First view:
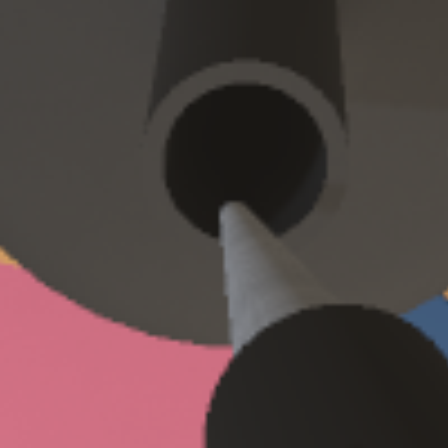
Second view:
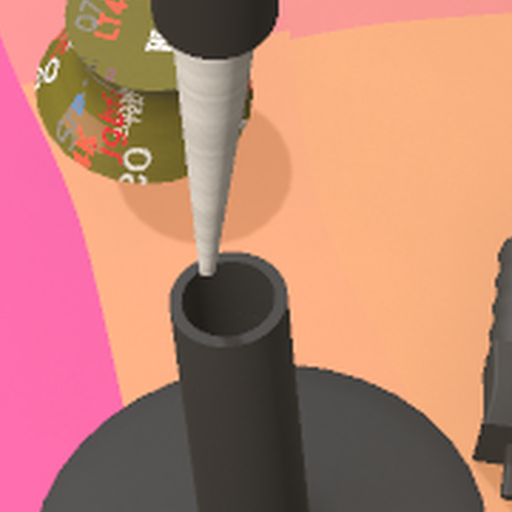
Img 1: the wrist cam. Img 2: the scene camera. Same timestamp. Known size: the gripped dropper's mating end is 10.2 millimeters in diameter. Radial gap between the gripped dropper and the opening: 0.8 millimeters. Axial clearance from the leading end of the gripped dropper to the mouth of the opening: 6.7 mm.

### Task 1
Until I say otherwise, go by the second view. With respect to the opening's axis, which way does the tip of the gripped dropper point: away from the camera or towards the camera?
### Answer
Away

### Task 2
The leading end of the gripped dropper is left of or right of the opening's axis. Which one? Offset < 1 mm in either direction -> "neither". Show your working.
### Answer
Tip at (207, 269), opening at (228, 299)
Gap along the axis ≈ 6.7 mm
Pushed straight in, it lands at (211, 302)
Its miss has a component of 17.0 px left
Scale that way ≈ 7.92 px/mm
Offset = 17.0 / 7.92 = 2.1 mm
Answer: Left

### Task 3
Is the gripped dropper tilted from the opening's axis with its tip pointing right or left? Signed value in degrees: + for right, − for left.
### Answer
-5
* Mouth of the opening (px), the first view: (245, 163)
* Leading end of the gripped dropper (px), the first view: (234, 216)
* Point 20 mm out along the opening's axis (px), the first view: (241, 239)
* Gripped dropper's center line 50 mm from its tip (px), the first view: (329, 419)
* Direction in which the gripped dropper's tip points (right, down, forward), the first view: [-0.16, -0.08, 0.98]
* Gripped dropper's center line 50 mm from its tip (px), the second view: (214, 24)
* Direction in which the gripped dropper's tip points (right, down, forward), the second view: [0.05, 0.41, 0.91]
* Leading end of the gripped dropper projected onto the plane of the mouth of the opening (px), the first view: (236, 191)

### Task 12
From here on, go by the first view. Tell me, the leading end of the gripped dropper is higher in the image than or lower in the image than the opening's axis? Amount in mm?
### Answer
Lower, 2.1 mm

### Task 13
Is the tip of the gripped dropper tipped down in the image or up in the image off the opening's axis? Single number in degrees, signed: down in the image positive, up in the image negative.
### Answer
3

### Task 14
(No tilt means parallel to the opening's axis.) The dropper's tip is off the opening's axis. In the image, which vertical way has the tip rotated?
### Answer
Down
